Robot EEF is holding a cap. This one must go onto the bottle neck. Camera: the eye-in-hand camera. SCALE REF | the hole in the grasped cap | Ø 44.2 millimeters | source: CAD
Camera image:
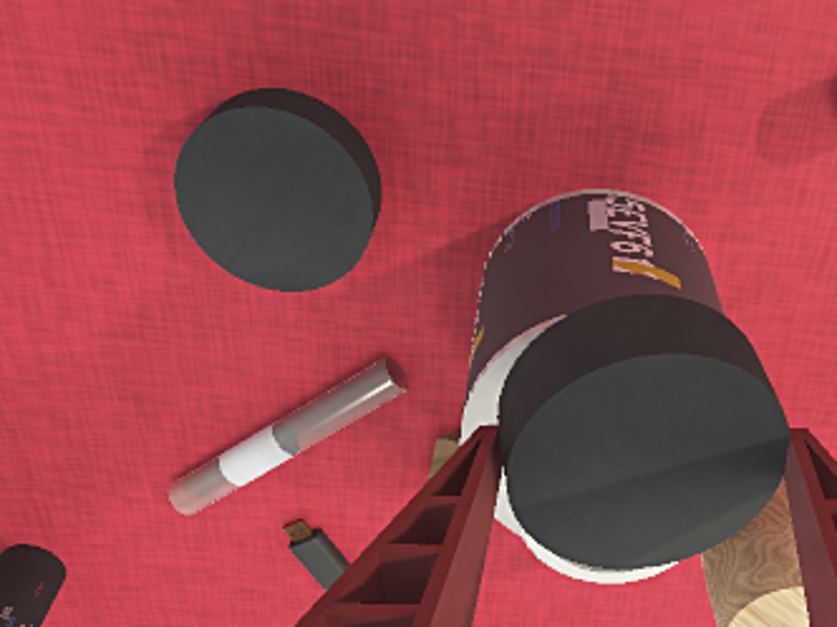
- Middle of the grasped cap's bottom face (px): (632, 409)
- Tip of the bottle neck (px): (614, 513)
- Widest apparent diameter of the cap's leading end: 269 px
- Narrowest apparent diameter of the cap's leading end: 205 px
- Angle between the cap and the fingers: 16°
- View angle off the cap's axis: 40°
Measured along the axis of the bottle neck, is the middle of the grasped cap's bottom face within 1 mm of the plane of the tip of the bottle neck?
No
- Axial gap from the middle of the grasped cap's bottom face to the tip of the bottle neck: 1.43 cm
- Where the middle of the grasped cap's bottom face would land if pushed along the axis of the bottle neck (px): (627, 369)
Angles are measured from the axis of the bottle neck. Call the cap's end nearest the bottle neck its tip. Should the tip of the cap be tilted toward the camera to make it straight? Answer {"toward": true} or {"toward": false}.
{"toward": false}
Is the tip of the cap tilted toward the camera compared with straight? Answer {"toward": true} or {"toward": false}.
{"toward": true}
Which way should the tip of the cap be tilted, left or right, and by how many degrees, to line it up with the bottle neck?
Right, 6 degrees
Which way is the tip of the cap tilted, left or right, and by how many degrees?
Left, 6 degrees
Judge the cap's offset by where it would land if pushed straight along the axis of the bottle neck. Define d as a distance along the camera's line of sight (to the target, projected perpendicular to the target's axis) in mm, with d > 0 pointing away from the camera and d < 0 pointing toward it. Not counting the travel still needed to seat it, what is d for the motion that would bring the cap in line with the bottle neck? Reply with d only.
35.5
